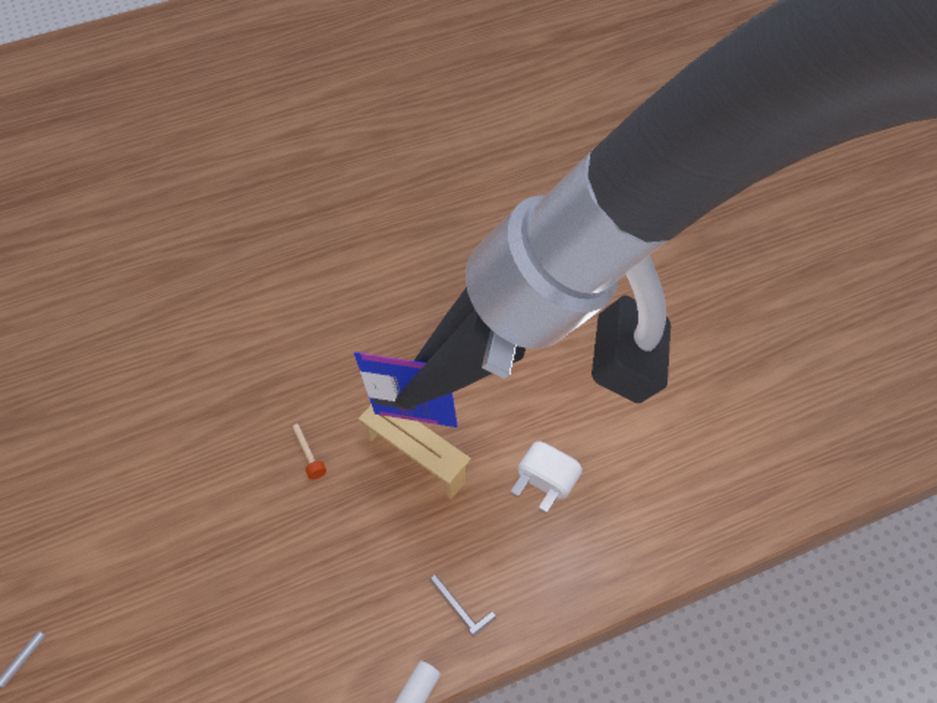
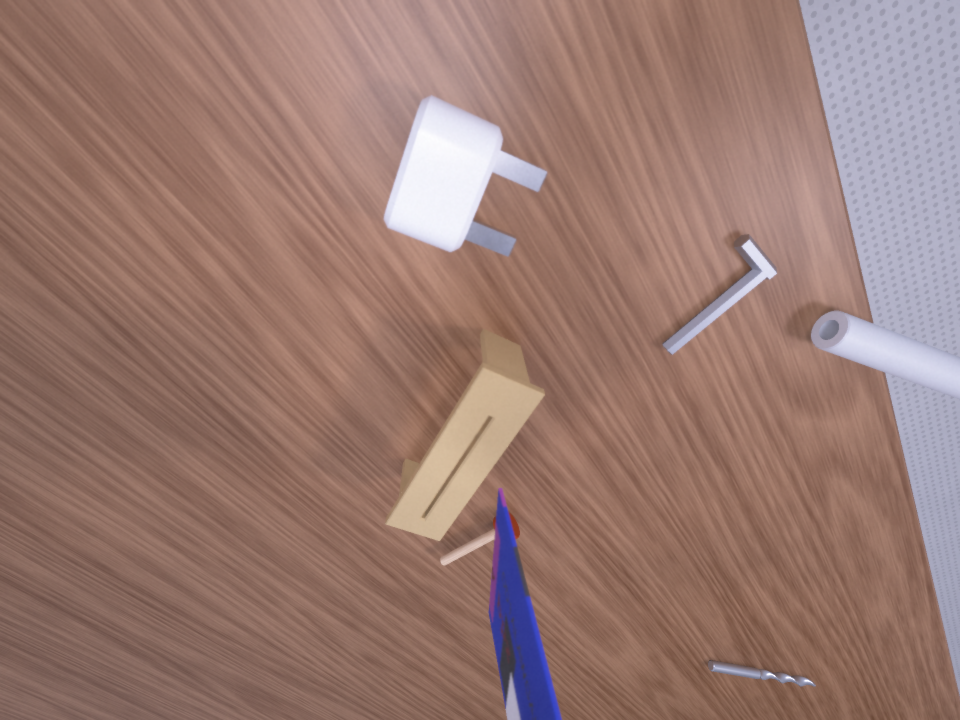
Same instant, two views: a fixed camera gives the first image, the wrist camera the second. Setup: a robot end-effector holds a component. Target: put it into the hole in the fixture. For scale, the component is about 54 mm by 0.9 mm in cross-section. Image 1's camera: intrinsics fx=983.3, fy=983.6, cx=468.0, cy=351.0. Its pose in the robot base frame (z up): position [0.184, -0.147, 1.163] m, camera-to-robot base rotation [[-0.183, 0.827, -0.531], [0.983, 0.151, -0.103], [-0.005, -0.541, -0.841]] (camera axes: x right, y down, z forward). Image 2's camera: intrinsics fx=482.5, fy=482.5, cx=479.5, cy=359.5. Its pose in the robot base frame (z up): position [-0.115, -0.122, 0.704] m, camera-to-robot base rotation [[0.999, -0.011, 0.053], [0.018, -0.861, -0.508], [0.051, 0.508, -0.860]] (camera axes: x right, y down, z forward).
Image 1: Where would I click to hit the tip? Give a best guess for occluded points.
x=416, y=420
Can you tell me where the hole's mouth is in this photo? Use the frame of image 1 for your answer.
x=409, y=435
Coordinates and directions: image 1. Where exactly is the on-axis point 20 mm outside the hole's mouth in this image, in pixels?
x=407, y=420
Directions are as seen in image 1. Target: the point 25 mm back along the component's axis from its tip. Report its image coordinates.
x=412, y=404
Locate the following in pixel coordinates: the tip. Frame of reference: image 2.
x=494, y=556
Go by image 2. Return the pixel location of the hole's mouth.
x=454, y=472
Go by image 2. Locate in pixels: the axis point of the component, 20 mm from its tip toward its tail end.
x=509, y=627
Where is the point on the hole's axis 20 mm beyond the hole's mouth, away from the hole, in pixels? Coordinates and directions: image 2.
x=455, y=515
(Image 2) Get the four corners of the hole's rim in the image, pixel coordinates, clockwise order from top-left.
x=487, y=419, x=491, y=420, x=425, y=518, x=422, y=517
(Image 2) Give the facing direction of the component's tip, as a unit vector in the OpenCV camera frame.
[-0.16, -0.53, 0.83]
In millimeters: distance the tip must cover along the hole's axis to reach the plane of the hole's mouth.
42.9 mm
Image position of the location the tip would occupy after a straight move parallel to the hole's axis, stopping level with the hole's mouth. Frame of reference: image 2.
x=485, y=452
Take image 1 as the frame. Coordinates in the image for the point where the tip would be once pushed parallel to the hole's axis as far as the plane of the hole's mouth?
x=419, y=451
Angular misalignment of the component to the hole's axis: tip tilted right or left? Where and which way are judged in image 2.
Left
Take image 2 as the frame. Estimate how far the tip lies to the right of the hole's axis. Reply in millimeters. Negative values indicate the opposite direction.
11.2
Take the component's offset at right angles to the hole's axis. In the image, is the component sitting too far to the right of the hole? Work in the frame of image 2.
Yes
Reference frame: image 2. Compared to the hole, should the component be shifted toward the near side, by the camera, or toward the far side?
Toward the far side, 8.6 mm.
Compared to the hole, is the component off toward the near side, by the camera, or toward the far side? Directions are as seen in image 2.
Toward the near side, 8.6 mm.
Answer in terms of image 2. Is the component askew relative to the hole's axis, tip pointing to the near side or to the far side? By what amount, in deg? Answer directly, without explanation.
1.9 degrees to the near side
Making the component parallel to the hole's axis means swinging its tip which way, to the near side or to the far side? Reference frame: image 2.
Far side
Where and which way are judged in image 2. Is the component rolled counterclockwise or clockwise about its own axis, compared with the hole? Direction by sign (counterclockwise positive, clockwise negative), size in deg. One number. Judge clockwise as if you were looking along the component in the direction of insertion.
26.4
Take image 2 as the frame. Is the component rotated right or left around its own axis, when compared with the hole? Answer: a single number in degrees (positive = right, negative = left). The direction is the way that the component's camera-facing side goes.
-26.4
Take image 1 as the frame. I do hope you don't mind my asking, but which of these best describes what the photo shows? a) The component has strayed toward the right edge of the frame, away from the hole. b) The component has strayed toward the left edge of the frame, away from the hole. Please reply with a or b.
a
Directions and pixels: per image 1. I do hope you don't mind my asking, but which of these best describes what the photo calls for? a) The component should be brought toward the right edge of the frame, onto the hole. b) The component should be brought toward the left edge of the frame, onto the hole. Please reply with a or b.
b
